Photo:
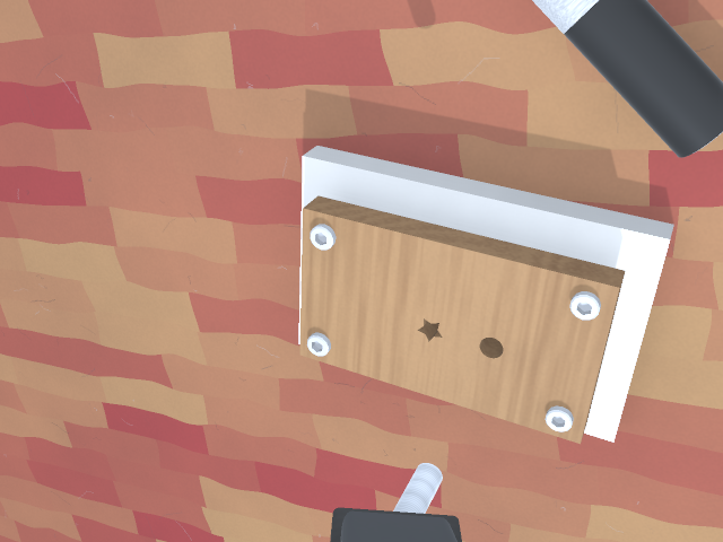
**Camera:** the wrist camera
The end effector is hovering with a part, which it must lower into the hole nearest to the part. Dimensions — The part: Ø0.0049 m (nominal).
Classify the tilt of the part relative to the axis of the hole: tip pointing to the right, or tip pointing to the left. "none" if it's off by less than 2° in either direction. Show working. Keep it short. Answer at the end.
Tip at (429, 473)
10 mm back along its center line: (409, 512)
If it were straight, that would be at (409, 512)
The difference has a component of 0.0 px to the right
At about 6.1 px/mm, that's 0.0 / 6.1 = 0.0 mm
Its tail end leans asin(0.0 / 10) = 0° that way
=> none
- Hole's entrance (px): (491, 347)
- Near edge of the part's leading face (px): (434, 465)
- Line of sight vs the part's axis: 45°

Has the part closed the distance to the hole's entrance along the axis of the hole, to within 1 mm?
No
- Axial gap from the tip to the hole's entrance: 42.1 mm
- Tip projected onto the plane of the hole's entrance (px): (495, 350)
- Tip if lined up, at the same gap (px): (425, 470)
